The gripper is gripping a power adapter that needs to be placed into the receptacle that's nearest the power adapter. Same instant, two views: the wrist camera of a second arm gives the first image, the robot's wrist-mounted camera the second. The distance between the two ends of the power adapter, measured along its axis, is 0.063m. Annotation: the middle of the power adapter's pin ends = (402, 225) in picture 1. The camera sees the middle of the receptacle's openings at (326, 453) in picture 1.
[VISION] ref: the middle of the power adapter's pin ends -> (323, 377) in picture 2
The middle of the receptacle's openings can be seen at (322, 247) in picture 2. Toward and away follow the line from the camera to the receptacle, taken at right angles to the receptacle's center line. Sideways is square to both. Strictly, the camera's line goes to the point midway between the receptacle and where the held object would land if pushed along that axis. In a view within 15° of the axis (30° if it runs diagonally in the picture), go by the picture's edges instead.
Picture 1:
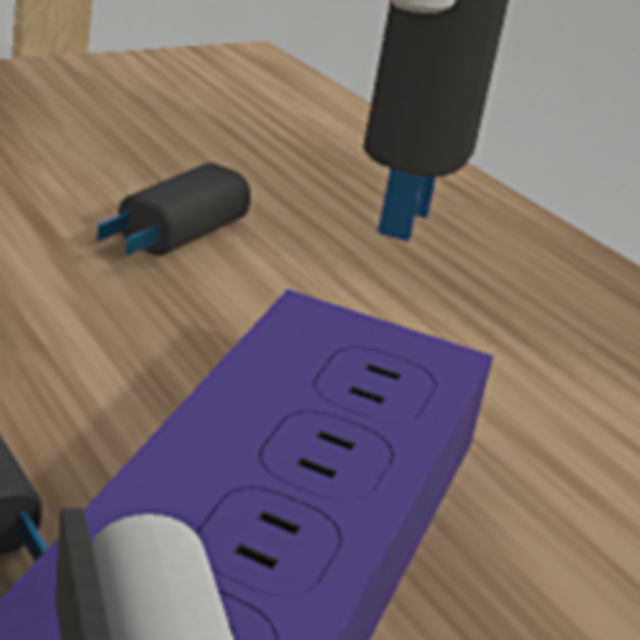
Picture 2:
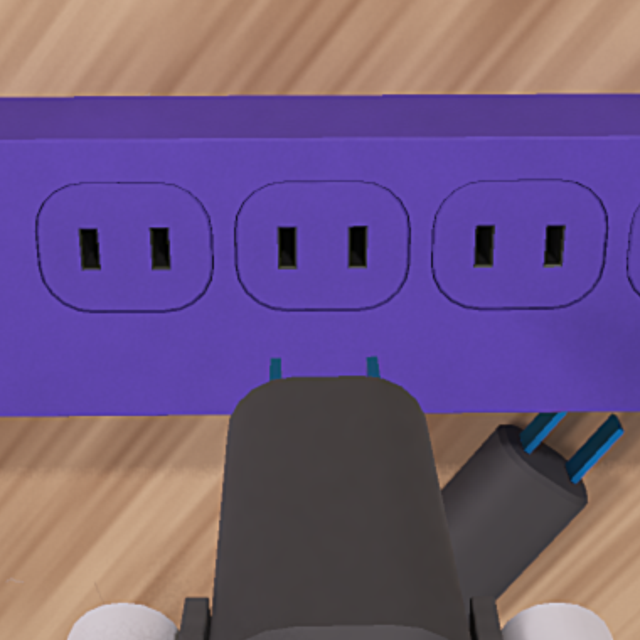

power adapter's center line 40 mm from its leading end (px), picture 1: (441, 40)
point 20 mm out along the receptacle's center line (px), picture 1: (341, 379)
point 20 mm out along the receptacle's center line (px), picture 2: (323, 294)
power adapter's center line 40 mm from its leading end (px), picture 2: (334, 561)
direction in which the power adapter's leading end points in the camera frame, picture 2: [-0.03, -0.38, 0.92]
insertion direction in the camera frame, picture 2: [-0.01, -0.38, 0.92]
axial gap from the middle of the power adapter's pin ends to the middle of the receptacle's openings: 60 mm
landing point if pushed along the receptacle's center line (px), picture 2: (319, 216)
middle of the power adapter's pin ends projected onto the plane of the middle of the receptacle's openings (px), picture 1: (353, 463)

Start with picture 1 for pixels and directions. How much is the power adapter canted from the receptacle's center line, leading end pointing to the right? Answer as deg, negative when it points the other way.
0.1

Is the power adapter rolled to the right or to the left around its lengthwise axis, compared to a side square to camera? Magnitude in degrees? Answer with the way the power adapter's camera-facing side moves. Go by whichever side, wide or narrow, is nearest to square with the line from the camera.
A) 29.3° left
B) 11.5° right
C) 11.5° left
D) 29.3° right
C

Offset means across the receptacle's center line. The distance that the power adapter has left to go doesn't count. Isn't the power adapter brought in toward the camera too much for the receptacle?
Yes

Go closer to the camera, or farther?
Farther.

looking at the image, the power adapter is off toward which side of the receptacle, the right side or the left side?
the right side

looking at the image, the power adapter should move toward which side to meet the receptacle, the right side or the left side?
the left side

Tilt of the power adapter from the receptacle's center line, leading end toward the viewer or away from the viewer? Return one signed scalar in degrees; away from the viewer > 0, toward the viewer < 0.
0.9

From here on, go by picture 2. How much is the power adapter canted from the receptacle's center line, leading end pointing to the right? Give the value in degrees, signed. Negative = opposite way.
-0.9
